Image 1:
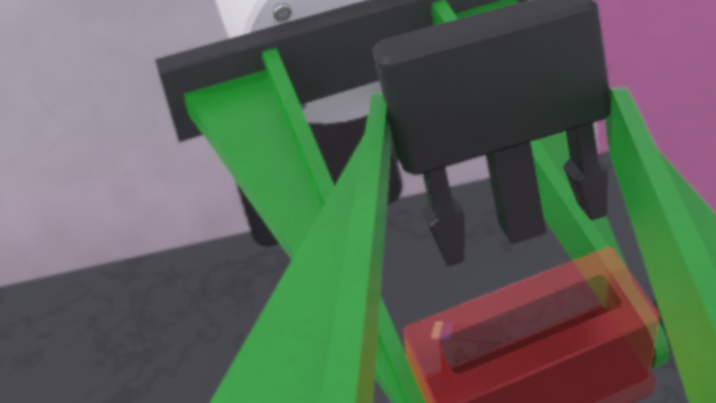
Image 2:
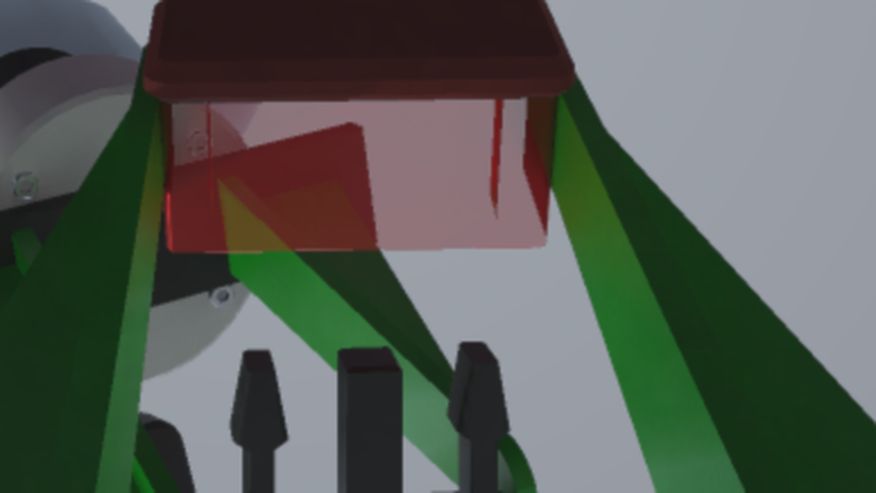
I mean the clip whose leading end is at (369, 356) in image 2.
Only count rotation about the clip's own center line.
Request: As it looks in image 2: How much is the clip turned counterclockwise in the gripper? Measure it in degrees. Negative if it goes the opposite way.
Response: -14.4

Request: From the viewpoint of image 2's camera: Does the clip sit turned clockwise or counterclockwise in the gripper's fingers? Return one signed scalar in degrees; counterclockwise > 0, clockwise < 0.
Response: -14.4
